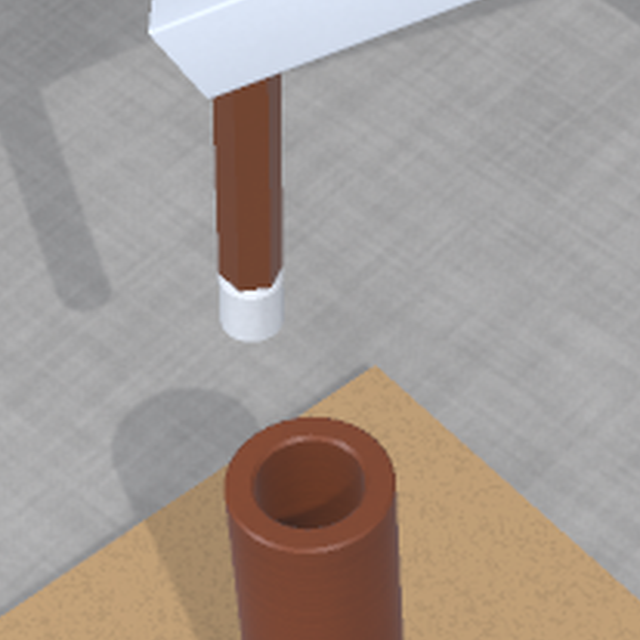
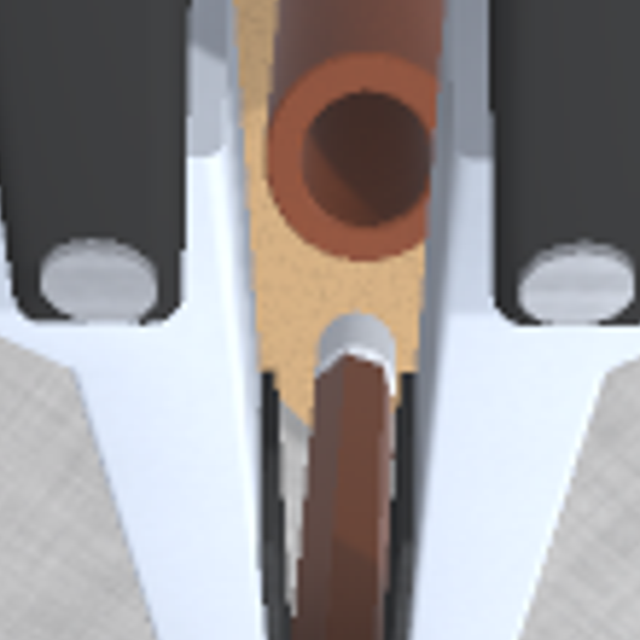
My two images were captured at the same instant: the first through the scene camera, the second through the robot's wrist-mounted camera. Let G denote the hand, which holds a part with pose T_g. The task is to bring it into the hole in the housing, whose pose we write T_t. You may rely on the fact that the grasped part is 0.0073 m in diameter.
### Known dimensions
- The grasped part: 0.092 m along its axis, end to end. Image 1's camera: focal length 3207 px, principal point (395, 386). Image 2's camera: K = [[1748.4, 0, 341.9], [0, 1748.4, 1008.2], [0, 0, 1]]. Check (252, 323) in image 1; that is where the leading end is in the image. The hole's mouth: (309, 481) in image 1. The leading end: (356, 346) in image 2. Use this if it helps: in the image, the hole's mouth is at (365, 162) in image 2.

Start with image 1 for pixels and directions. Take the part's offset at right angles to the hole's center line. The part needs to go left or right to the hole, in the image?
Right
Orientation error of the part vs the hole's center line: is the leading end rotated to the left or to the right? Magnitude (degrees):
3° left
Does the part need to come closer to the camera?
Yes.
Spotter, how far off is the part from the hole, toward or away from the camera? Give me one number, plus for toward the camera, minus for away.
-1 mm
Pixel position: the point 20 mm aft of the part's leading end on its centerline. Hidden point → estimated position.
(249, 202)
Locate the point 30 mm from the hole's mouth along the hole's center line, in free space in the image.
(296, 321)
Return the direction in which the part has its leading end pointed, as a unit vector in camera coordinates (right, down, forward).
[-0.02, 0.65, 0.76]
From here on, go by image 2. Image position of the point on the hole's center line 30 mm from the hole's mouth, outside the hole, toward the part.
(365, 299)
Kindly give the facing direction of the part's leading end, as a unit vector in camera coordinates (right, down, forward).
[0.03, -0.71, 0.71]
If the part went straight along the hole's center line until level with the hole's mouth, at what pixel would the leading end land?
(357, 213)
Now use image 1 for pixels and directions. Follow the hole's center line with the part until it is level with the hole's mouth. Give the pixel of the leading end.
(267, 476)
